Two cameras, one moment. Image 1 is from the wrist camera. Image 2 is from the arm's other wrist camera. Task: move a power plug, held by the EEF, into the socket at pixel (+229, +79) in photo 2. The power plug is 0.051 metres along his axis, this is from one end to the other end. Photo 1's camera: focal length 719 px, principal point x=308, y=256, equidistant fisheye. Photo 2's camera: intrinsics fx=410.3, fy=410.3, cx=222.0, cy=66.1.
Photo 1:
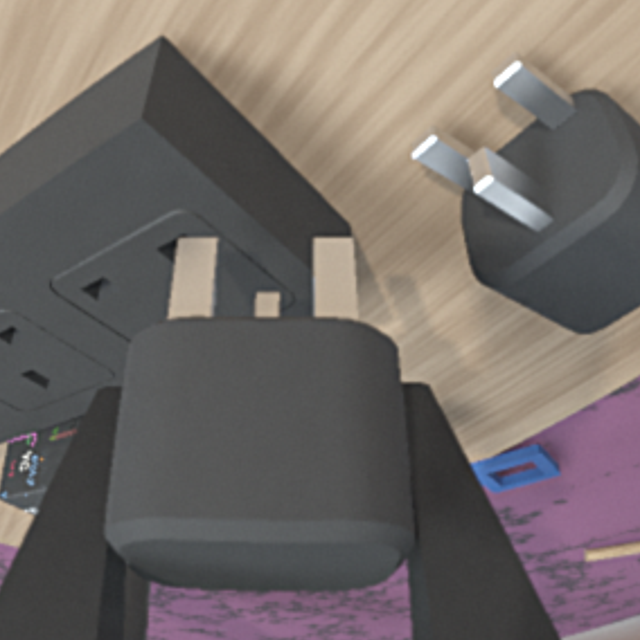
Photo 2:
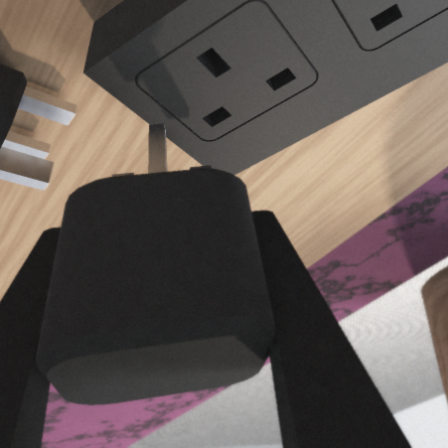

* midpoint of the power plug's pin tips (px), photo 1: x=267, y=279
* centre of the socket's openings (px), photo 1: x=170, y=293
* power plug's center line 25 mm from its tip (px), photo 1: x=263, y=406
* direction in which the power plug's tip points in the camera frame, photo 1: [-0.01, -0.77, 0.64]
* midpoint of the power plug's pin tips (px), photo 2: x=160, y=151
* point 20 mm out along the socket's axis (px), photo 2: x=241, y=134
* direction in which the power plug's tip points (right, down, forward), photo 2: [-0.13, -0.62, 0.77]
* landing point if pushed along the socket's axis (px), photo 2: x=159, y=127
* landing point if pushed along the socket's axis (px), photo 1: x=268, y=240
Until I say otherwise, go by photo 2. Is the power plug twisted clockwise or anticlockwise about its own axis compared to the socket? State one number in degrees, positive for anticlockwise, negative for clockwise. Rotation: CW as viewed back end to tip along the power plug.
-36
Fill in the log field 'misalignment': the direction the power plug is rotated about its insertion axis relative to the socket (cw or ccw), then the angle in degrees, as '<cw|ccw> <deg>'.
cw 36
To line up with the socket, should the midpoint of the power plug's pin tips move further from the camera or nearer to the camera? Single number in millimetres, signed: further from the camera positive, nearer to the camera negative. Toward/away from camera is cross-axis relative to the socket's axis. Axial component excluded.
-16
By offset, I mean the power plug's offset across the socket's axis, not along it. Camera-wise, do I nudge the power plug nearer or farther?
nearer
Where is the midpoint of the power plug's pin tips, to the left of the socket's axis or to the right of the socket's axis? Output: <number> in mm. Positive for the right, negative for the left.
-21
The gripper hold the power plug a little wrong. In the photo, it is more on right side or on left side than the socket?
Left side
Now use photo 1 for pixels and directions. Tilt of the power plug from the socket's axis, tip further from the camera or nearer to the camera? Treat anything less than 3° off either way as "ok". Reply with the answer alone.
ok
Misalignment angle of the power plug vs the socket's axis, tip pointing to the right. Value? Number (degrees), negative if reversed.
0
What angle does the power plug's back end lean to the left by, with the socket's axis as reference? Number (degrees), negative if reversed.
0
